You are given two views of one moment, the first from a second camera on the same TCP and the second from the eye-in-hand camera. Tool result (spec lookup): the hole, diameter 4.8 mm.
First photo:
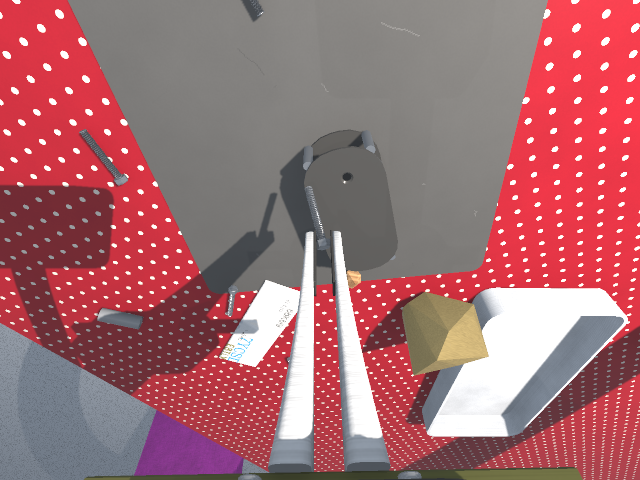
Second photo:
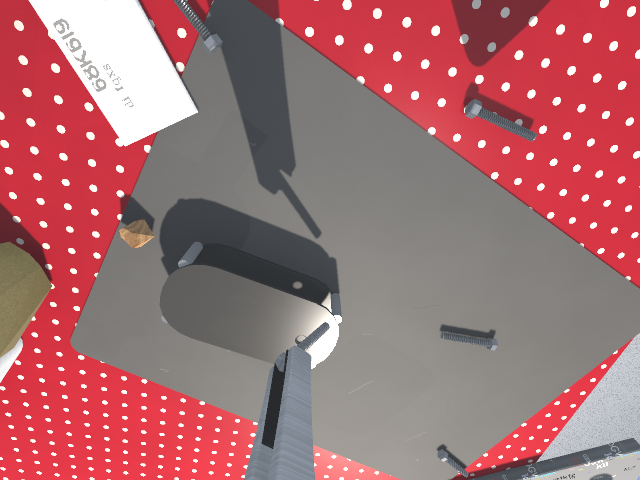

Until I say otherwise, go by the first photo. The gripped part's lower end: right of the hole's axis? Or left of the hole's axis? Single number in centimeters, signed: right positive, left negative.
-1.99
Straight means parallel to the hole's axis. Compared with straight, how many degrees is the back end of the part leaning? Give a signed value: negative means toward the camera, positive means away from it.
+31°
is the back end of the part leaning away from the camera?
yes
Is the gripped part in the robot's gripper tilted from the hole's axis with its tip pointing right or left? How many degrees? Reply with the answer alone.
12° left
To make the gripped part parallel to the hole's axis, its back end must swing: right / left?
left
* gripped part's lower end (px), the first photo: (308, 187)
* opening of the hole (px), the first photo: (346, 177)
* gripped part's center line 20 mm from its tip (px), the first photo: (317, 223)
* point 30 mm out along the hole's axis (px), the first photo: (351, 211)
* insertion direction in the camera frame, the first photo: [-0.01, -0.64, 0.77]
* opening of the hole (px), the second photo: (301, 340)
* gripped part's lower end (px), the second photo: (326, 325)
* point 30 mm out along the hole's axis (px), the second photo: (298, 390)
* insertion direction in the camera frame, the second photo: [-0.02, -0.42, 0.91]
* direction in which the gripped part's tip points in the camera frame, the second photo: [0.51, -0.24, 0.83]
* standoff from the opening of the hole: 0.84 cm
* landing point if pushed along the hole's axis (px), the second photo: (326, 314)
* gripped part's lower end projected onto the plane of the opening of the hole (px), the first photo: (308, 179)
